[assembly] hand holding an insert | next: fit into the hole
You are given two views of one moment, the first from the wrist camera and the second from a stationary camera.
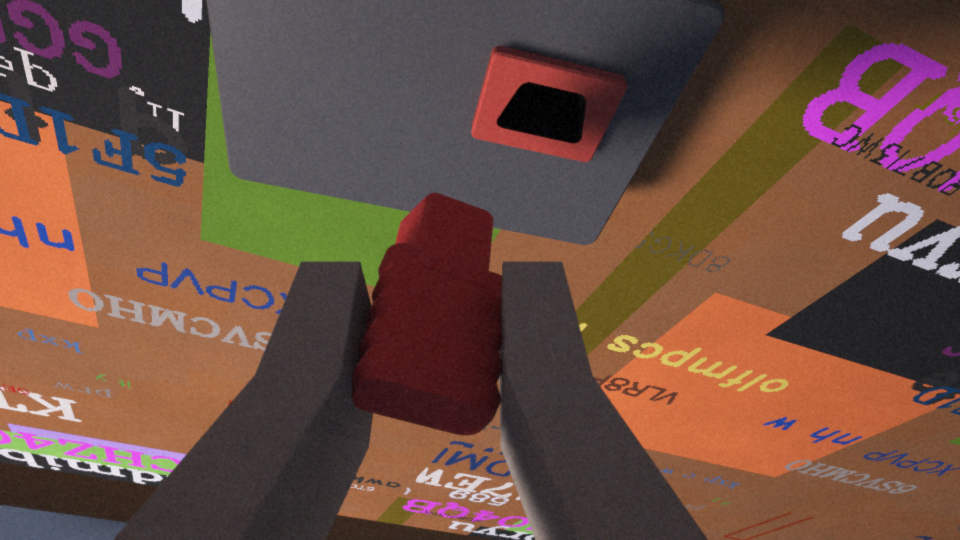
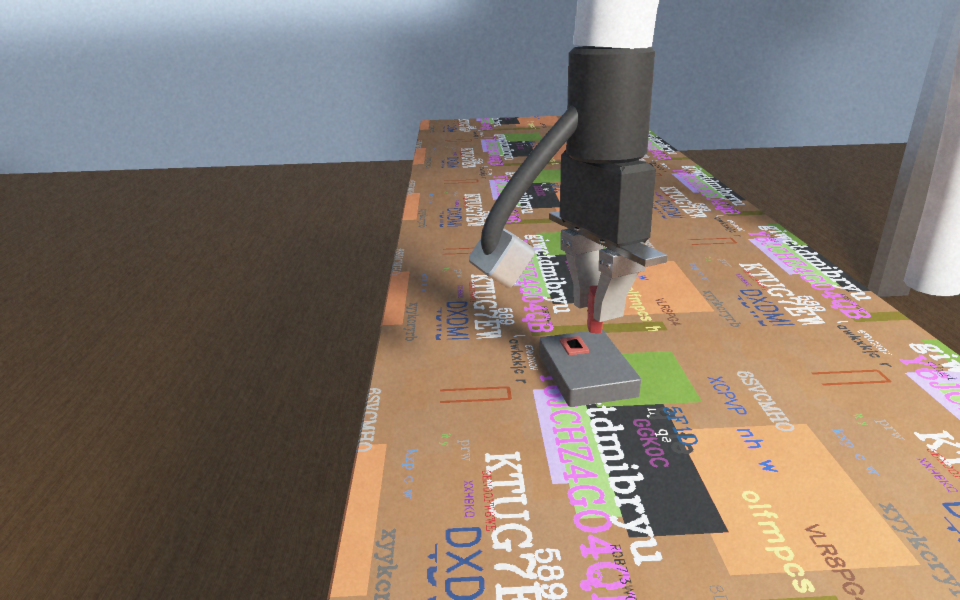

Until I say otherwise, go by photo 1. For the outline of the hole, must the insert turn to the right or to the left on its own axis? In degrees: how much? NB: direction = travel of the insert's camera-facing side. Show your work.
Across its leading end, its midline runs from (410, 205) to (492, 234)
Matched to the hole, that would run from (409, 210) to (495, 230)
So it's rolled about 9° to the right
Answer: left, 9°
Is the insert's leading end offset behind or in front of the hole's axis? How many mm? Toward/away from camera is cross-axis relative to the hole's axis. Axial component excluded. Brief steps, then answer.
Photo 1: leading end at (452, 220), hole at (546, 112)
Photo 2: leading end at (593, 328), hole at (574, 344)
Let g be the gap along the axis, d the offset away from photo 1's camera, and s the offset to the right in photo 1
s ≈ -16.0 mm
In photo 1 it looks 16.1 mm out along the axis: 0.57 g + 0.81 d + 0.11 s = 16.1
In photo 2 it looks 13.3 mm out along the axis: 0.86 g + 0.29 d + 0.41 s = 13.3
Solving: g = 20.5 mm, d = 7.6 mm
Answer: behind, 7.6 mm
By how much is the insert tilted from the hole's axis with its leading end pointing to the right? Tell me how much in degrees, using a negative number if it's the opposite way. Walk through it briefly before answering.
Leading end at (452, 220)
30 mm back along its center line: (428, 375)
If it were straight, that would be at (437, 377)
The difference has a component of 9.6 px to the left
At about 7.33 px/mm, that's 9.6 / 7.33 = 1.3 mm
Its tail end leans asin(1.3 / 30) = 2° that way, so its leading end points to the right
Answer: 2
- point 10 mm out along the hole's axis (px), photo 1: (548, 147)
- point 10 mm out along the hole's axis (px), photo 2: (574, 333)
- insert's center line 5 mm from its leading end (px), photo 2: (594, 323)
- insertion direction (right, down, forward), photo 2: [0.02, 0.90, 0.45]
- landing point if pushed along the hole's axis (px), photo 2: (592, 350)
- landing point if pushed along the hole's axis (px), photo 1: (459, 144)
